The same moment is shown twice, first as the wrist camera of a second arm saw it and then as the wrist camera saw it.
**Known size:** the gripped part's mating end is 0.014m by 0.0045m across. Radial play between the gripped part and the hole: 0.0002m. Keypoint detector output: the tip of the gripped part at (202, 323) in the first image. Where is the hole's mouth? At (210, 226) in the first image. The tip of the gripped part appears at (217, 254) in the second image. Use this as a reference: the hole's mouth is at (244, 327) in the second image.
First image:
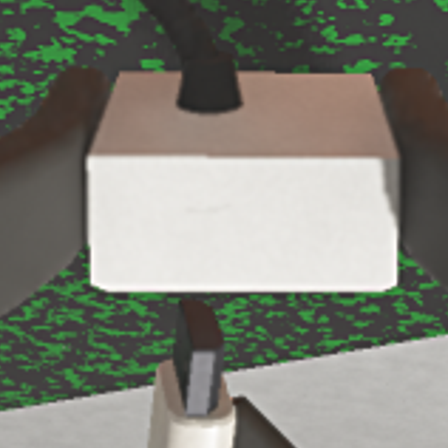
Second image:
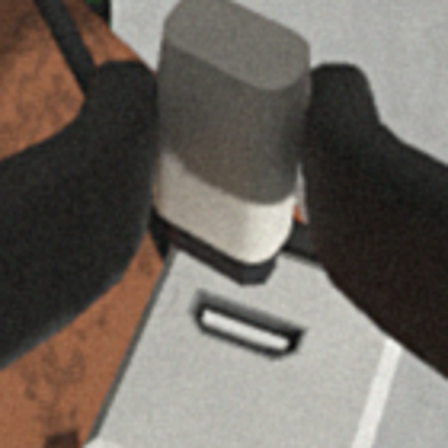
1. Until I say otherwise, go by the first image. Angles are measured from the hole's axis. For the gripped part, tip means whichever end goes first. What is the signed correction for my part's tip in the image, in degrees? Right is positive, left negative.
-7°
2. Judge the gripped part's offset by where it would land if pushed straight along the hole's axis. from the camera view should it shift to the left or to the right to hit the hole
to the right
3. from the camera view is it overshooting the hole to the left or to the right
to the left
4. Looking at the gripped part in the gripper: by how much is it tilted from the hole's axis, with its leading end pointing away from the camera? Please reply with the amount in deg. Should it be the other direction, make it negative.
0
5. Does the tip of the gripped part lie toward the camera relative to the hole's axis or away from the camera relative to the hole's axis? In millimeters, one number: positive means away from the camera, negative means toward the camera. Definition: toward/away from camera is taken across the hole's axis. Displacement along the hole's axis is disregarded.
4.2
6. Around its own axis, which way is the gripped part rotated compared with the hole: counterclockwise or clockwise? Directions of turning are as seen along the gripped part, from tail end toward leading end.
clockwise
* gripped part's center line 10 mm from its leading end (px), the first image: (194, 395)
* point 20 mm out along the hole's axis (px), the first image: (210, 375)
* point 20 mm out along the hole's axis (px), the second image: (246, 255)
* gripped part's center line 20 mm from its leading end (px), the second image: (226, 156)
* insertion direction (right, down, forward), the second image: [0.01, 0.66, 0.75]
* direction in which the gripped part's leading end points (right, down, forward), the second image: [-0.04, 0.74, 0.67]
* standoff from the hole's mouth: 15.1 mm
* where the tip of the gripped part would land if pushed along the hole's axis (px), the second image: (217, 308)
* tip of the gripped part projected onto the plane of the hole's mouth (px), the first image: (202, 213)
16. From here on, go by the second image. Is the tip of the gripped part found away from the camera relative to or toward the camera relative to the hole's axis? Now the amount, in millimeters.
away, 2.5 mm
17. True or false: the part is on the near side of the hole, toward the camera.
False
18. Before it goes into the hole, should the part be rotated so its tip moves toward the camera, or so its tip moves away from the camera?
It should be rotated so its tip moves away from the camera.
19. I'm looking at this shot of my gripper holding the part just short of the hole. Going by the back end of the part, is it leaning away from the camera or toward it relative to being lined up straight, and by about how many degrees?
Away from the camera, 6°
